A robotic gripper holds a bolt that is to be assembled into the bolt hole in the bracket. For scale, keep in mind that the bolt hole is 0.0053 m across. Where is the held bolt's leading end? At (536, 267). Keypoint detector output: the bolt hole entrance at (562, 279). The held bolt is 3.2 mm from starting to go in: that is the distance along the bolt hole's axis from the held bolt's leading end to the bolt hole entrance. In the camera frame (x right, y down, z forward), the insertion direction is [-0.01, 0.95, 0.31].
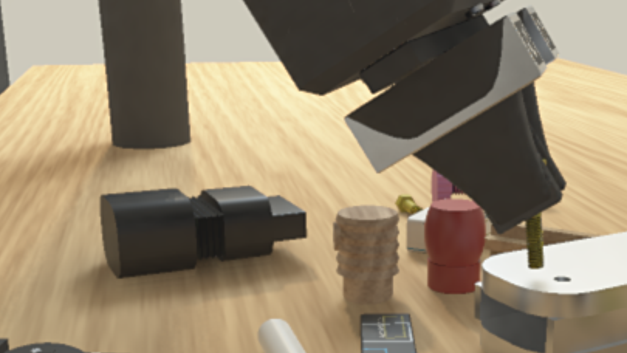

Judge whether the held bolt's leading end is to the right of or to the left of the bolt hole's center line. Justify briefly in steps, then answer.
Tip at (536, 267), bolt hole at (562, 279)
Gap along the axis ≈ 3.2 mm
Pushed straight in, it lands at (535, 277)
Its miss has a component of 26.8 px left
Scale that way ≈ 3.5 px/mm
Offset = 26.8 / 3.5 = 7.7 mm
=> left
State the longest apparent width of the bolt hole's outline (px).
19
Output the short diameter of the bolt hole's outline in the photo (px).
6
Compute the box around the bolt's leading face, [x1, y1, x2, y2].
[527, 264, 544, 269]
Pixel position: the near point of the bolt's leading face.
(535, 269)
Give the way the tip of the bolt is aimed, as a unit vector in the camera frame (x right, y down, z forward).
[0.09, 0.95, 0.31]
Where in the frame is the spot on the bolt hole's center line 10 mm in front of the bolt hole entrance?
(564, 245)
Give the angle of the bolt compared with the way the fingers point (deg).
27
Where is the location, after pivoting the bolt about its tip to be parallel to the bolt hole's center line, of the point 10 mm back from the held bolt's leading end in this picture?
(537, 233)
